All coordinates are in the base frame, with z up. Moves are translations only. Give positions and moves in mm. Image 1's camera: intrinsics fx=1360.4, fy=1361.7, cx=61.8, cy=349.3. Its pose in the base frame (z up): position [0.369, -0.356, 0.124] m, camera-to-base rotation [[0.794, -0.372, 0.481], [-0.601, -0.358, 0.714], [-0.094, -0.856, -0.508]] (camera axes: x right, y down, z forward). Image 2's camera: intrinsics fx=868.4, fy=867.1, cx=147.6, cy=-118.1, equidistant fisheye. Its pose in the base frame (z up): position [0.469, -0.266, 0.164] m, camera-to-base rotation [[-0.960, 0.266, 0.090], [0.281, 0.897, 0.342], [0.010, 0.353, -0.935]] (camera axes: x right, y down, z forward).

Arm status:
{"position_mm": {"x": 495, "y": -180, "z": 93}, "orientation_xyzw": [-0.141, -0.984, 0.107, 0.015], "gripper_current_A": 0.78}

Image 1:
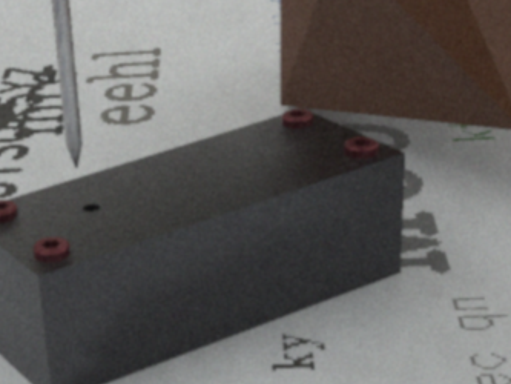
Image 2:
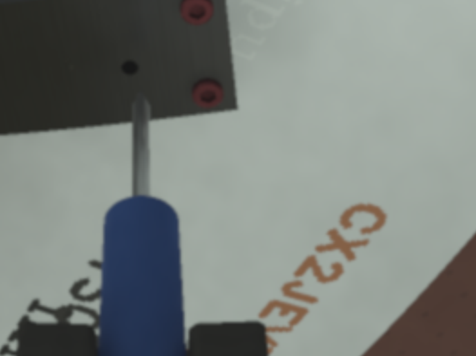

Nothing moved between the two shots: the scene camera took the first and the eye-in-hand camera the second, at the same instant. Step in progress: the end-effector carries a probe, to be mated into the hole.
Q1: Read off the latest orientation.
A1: [-0.141, -0.984, 0.107, 0.015]
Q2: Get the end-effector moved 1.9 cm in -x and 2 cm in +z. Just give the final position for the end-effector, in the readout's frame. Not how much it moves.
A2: {"x": 476, "y": -180, "z": 113}
